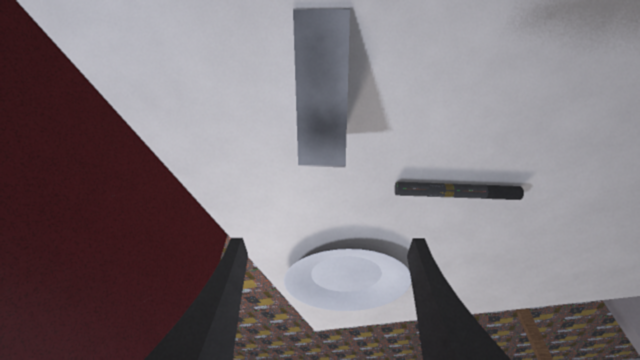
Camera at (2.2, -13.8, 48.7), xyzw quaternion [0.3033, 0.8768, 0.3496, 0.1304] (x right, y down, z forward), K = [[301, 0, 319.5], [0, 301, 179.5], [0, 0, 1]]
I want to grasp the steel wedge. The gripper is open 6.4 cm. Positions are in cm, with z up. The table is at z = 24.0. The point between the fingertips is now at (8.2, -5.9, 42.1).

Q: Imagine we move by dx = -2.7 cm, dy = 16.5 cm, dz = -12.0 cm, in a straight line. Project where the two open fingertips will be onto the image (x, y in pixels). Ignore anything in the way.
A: (423, 207) and (493, 207)

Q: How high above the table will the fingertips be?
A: 6.1 cm

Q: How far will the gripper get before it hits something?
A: All the way

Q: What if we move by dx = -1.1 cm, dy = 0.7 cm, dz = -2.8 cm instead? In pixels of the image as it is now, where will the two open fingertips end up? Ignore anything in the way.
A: (286, 192) and (427, 192)

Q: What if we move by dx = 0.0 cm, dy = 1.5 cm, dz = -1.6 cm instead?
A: (277, 231) and (418, 232)

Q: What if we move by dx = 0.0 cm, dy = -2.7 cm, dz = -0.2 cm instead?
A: (188, 205) and (372, 205)

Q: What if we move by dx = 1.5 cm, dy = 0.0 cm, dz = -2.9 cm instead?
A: (237, 205) and (369, 205)
